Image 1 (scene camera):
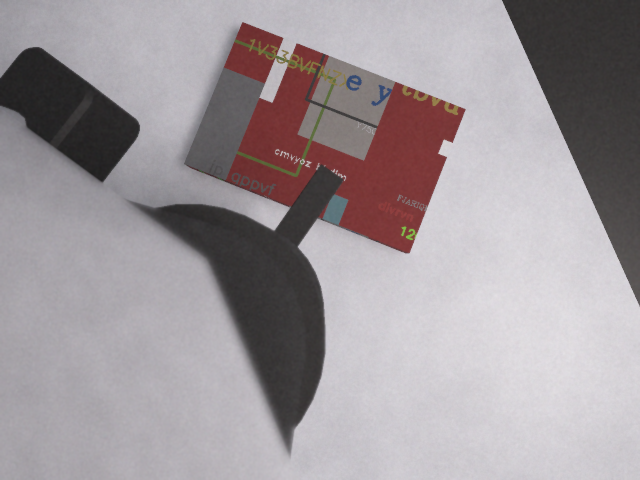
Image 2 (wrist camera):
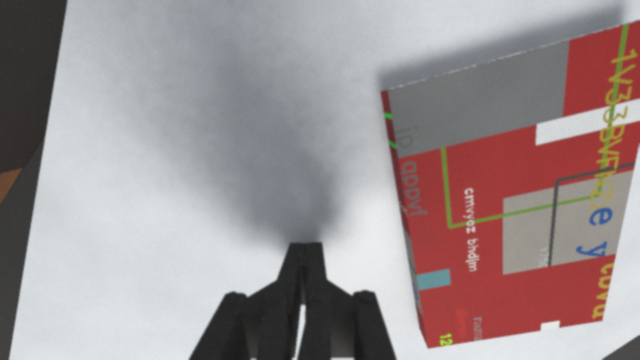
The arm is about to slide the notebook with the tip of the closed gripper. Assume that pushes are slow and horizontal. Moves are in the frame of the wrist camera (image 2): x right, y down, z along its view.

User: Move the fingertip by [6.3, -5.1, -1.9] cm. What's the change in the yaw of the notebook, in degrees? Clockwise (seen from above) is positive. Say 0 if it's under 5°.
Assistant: 24
